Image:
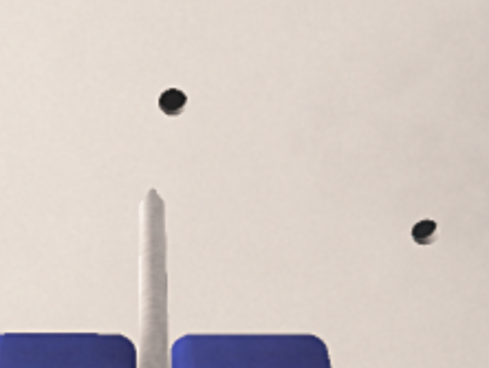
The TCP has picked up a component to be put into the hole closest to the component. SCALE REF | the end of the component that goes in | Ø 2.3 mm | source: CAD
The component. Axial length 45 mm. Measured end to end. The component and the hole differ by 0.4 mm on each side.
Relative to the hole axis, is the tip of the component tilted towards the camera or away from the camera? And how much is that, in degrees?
Towards, 4°
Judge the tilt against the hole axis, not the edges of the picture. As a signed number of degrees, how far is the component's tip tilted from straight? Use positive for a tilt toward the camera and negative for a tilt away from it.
+4°
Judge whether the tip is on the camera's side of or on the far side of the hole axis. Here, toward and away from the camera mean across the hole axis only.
Far side
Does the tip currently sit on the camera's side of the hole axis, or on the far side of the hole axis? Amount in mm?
Far side, 1.6 mm
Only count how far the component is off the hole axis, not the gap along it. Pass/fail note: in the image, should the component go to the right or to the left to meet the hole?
To the right
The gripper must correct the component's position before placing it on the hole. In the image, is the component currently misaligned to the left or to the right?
To the left
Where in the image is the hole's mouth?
(173, 102)
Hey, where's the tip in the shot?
(152, 189)
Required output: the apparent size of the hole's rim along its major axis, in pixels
29 px
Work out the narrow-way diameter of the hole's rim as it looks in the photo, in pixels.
27 px
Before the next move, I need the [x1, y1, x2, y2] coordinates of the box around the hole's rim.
[158, 88, 187, 115]
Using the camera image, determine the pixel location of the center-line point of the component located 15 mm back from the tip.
(152, 271)
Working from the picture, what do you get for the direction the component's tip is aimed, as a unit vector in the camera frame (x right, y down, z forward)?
[0.07, -0.47, 0.88]
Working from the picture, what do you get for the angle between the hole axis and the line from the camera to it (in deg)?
19°
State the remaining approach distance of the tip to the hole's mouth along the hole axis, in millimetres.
20.2 mm
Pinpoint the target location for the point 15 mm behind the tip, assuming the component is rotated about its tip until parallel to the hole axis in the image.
(152, 260)
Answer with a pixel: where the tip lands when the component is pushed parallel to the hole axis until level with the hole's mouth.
(152, 116)
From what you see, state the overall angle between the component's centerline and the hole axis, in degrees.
4°
